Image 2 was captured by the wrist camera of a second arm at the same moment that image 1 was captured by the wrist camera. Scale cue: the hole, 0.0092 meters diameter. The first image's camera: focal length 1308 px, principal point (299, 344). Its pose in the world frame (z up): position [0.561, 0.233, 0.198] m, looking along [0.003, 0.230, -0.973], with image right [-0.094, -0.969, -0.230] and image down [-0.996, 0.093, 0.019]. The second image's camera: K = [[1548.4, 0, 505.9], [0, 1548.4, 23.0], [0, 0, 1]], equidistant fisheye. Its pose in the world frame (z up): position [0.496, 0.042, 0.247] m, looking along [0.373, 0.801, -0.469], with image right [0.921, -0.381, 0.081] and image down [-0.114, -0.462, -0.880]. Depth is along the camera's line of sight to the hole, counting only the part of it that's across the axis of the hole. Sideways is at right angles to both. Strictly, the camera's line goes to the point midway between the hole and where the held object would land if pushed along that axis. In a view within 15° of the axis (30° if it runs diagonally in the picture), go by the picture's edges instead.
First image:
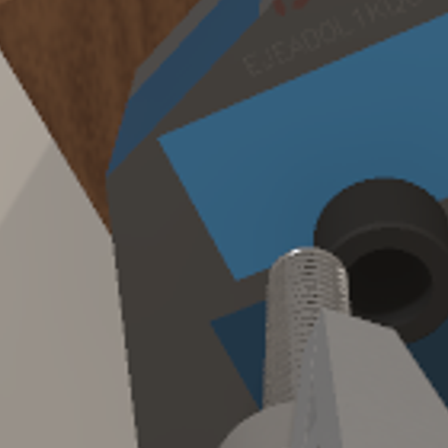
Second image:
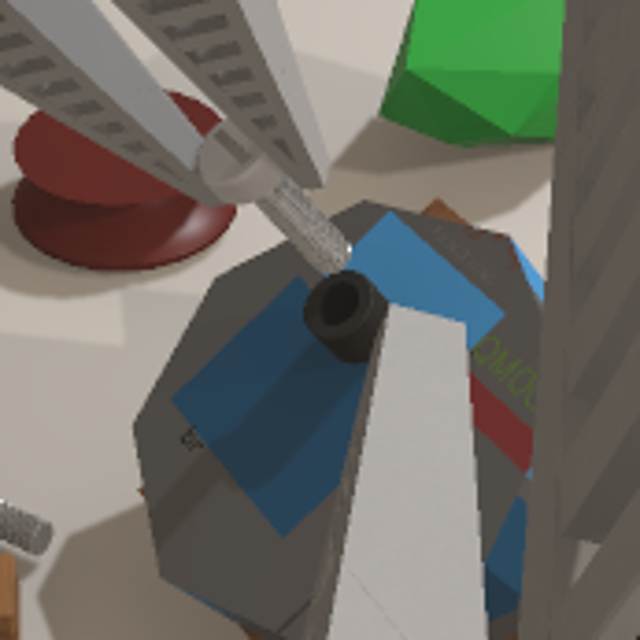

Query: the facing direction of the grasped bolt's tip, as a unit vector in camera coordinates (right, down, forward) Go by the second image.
[0.38, 0.60, 0.71]
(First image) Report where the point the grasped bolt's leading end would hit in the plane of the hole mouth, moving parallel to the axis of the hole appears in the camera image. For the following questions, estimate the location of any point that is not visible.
(307, 265)
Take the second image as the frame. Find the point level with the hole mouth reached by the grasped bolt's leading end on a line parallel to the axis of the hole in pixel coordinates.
(341, 264)
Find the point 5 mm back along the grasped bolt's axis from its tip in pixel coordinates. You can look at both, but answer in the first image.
(308, 307)
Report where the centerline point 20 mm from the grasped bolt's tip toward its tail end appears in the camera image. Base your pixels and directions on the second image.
(281, 200)
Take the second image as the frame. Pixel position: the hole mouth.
(337, 303)
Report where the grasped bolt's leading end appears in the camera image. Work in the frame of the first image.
(308, 280)
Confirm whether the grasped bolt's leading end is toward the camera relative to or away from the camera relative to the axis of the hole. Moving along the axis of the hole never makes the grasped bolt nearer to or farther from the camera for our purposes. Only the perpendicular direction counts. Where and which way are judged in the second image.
Away
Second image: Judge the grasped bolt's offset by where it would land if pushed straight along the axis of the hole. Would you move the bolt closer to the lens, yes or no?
Yes
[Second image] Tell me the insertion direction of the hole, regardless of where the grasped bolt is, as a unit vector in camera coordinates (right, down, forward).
[0.38, 0.60, 0.71]
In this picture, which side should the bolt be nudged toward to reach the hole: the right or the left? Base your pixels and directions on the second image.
It should be nudged toward the left.
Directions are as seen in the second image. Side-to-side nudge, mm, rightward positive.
-5.5 mm
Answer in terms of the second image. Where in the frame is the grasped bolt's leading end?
(333, 256)
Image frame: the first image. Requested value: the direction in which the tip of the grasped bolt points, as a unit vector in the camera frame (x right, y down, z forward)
[0.00, -0.54, 0.84]
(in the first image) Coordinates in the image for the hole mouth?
(387, 288)
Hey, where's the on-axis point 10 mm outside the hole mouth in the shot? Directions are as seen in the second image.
(311, 277)
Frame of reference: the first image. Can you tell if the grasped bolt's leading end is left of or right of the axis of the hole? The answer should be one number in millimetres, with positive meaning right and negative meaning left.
-7.8
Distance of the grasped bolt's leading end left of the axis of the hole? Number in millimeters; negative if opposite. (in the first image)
7.8
